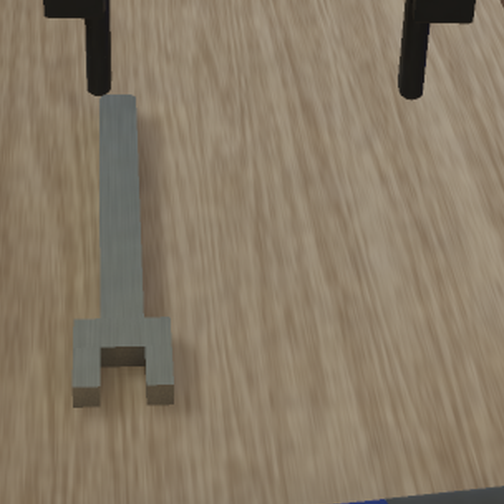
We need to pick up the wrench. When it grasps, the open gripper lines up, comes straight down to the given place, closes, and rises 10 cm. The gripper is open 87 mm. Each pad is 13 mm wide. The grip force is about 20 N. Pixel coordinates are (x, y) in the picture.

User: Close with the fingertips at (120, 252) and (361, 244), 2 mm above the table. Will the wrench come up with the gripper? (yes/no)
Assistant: no
